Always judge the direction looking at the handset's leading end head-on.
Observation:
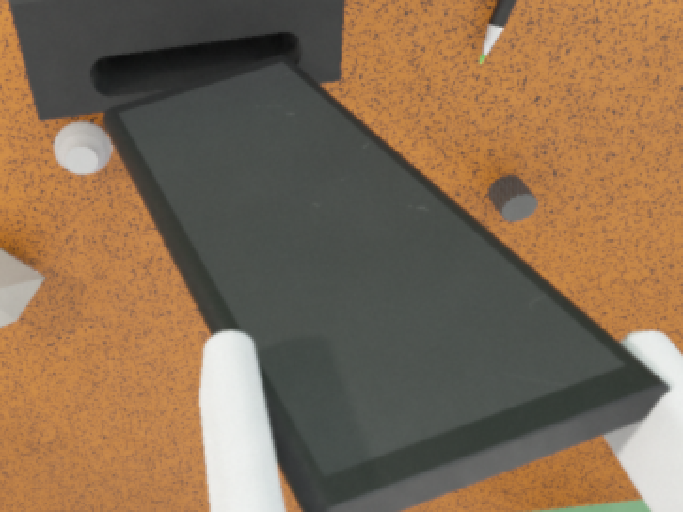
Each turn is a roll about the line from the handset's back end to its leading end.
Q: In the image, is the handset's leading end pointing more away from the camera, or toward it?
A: away

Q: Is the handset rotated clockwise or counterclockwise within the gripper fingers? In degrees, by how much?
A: 11° clockwise
